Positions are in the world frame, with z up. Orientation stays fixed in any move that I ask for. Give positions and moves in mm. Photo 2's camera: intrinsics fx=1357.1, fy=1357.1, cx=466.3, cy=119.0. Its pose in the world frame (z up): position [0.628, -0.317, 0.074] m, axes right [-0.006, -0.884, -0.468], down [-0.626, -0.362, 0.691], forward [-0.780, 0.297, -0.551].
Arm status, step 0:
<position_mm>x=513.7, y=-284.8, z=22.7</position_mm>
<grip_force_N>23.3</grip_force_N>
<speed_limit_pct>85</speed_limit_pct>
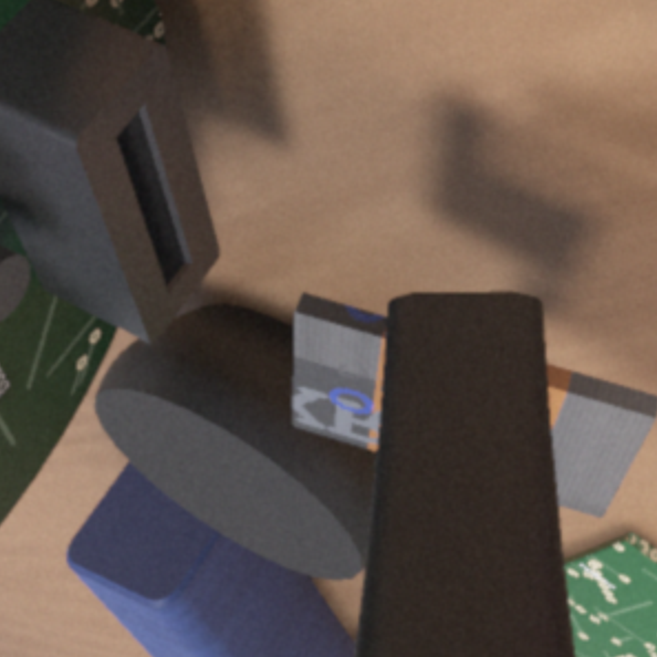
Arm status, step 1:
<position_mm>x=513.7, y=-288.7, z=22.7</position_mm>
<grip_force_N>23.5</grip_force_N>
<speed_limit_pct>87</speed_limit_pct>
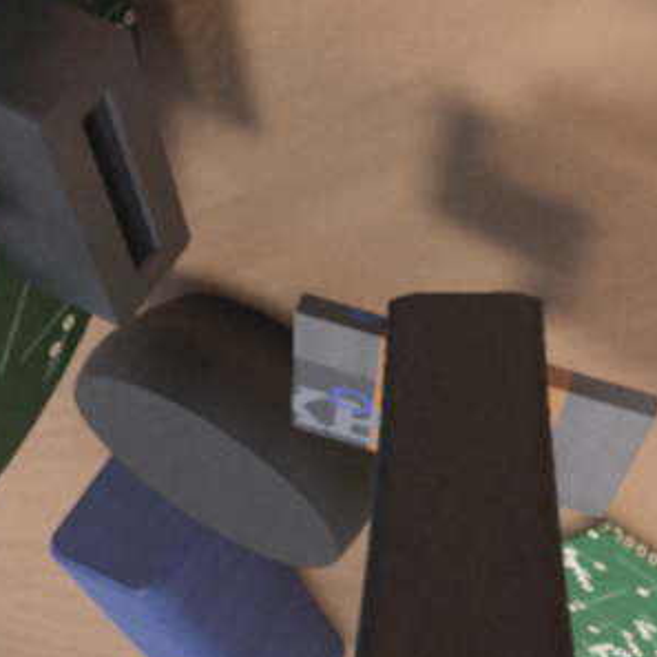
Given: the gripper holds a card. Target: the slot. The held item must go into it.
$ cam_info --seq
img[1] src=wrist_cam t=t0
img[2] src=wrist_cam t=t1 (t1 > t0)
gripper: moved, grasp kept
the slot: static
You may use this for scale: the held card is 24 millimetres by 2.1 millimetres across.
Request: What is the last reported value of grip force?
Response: 23.5 N
